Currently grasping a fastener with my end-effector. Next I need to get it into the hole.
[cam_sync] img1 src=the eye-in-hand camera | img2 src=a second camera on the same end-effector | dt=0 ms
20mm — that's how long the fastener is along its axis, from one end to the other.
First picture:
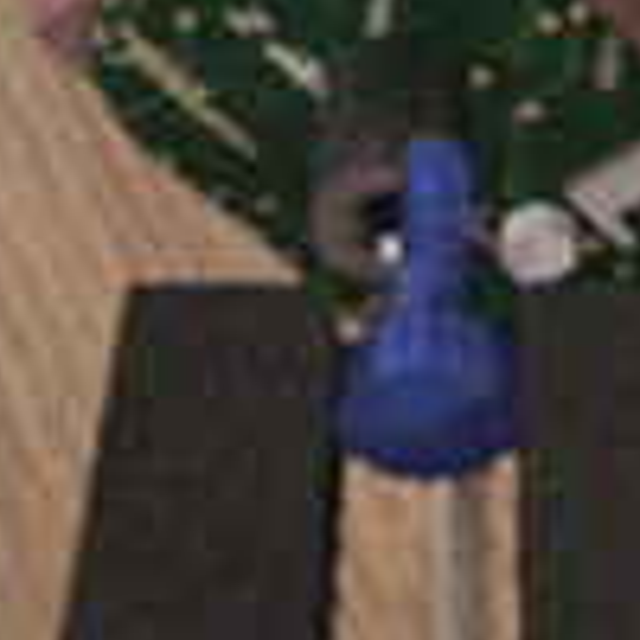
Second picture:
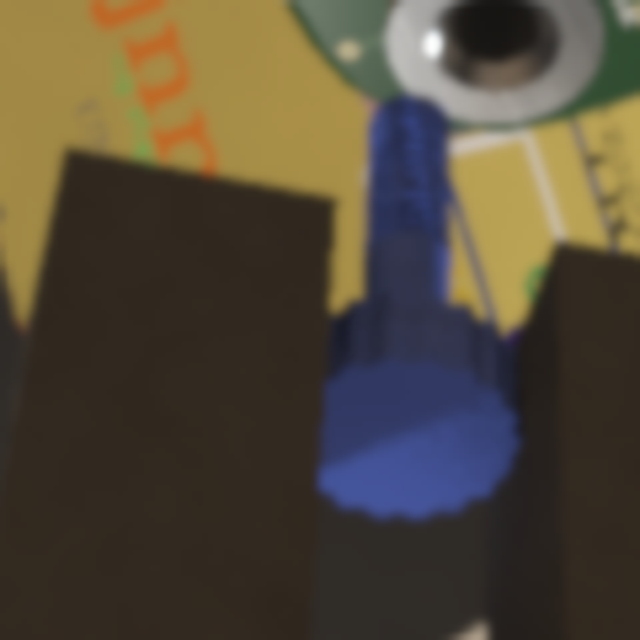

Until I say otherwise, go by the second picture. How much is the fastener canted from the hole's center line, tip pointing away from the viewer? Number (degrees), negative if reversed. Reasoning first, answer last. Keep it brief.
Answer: If it were straight, the fastener would be seen about 41° from end-on
It's seen about 41° from end-on
Its tail end leans 41 - 41 = 0°
Answer: 0
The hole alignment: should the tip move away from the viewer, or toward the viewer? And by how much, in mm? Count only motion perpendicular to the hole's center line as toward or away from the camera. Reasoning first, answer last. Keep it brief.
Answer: The second picture: tip at [410, 123], hole at [495, 41]
The first picture: tip at [435, 159], hole at [393, 225]
Let g be the gap along the axis, d the offset away from the second picture's camera, and s the offset to the right in the second picture
s ≈ -3.9 mm
In the second picture it looks 3.8 mm out along the axis: 0.63 g + 0.78 d + 0.02 s = 3.8
In the first picture it looks -4.0 mm out along the axis: 0.71 g - 0.67 d + 0.22 s = -4.0
Solving: g = 0.2 mm, d = 4.8 mm
Answer: 4.8 mm toward
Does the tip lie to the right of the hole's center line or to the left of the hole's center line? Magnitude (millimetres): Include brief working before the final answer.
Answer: Tip at [410, 123], hole at [495, 41]
Gap along the axis ≈ 0.1 mm
Pushed straight in, it lands at [410, 121]
Its miss has a component of 84.9 px to the left
Scale that way ≈ 21.57 px/mm
Offset = 84.9 / 21.57 = 3.9 mm
Answer: 3.9 mm left
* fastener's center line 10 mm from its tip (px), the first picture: [431, 285]
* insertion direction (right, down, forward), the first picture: [0.00, -0.69, 0.72]
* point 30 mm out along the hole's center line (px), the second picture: [505, 550]
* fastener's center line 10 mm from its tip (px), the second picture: [407, 271]
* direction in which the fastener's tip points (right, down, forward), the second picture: [-0.01, -0.64, 0.77]
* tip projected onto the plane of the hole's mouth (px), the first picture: [435, 157]
